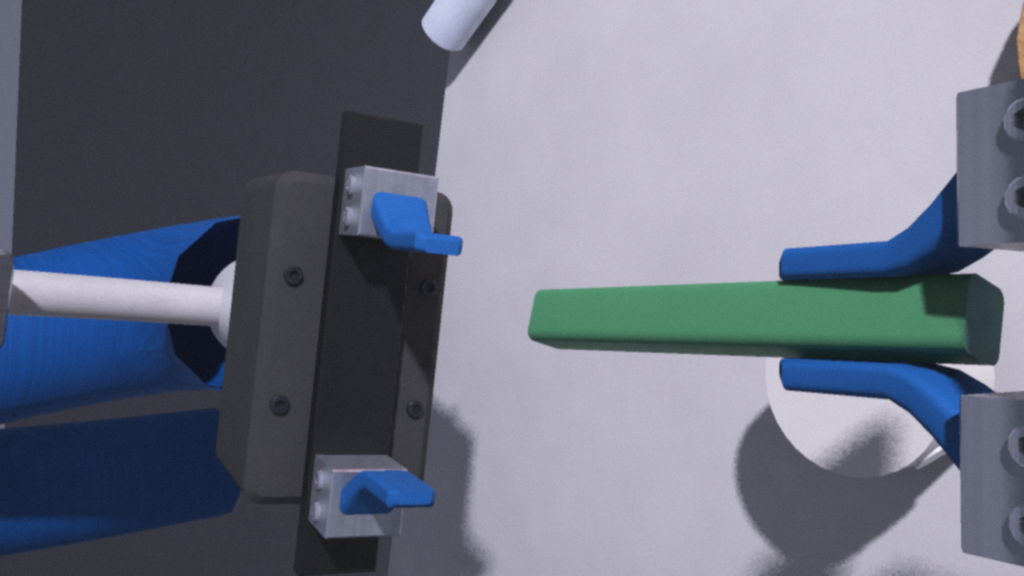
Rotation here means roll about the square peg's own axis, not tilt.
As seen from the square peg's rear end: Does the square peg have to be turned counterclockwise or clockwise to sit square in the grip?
Counterclockwise

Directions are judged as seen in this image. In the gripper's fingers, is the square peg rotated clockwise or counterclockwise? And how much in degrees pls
Clockwise, 15 degrees
